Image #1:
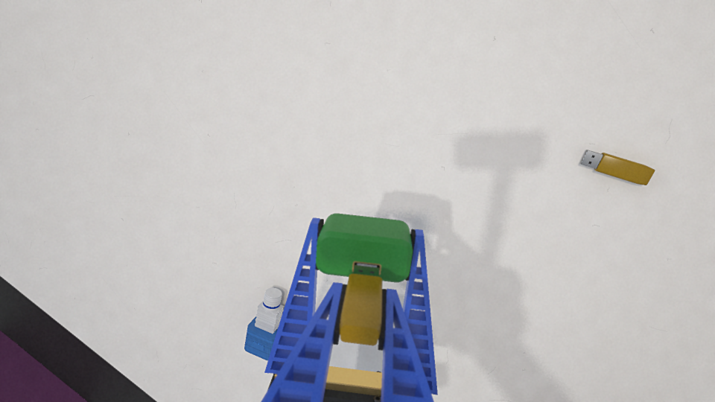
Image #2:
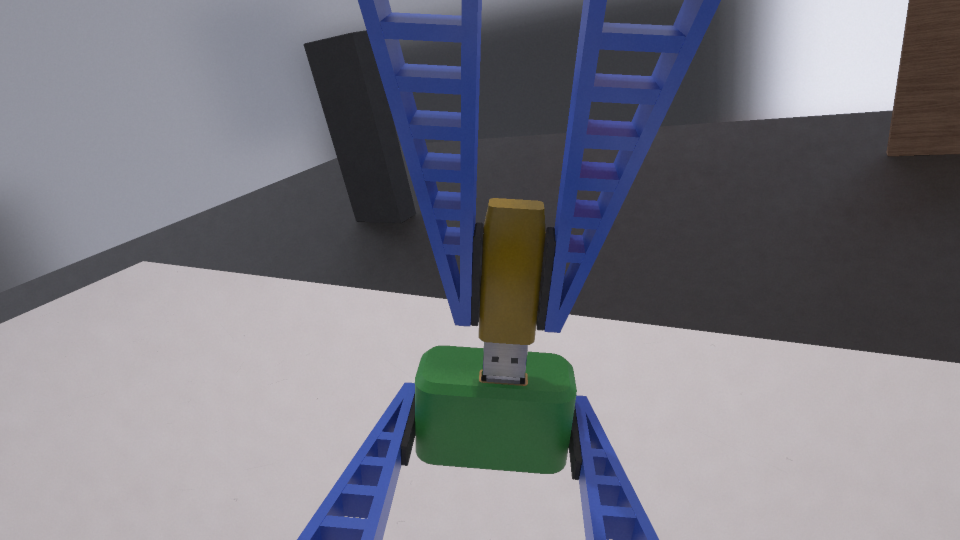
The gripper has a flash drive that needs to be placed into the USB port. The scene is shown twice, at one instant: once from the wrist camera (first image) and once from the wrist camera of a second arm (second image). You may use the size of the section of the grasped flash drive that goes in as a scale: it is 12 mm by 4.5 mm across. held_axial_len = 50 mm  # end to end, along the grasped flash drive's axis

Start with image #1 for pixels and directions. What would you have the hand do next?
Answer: It's lined up and straight, so push it straight in.
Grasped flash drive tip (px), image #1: (366, 270)
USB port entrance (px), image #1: (366, 268)
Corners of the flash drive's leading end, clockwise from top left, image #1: (354, 264), (379, 267), (378, 275), (353, 272)
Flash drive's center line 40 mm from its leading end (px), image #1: (361, 319)
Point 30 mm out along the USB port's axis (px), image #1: (362, 302)
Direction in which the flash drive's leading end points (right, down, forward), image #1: [0.07, -0.30, 0.95]
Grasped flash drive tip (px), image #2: (503, 372)
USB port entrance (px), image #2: (503, 377)
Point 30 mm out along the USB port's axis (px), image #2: (510, 282)
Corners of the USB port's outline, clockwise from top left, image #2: (481, 370), (525, 373), (525, 384), (480, 381)
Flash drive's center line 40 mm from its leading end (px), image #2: (513, 240)
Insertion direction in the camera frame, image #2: [-0.04, 0.91, 0.42]
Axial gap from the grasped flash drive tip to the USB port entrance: 1.8 mm
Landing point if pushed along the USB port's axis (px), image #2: (503, 377)
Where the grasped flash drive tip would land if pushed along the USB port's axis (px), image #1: (366, 268)
